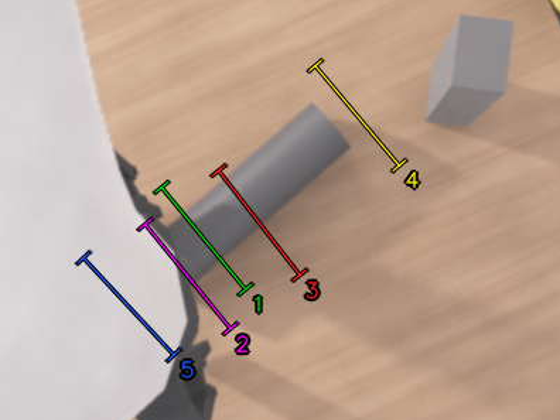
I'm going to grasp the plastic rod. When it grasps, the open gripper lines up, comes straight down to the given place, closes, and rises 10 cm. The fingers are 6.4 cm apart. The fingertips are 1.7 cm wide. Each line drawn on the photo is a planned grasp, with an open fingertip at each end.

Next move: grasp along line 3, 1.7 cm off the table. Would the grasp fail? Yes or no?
No
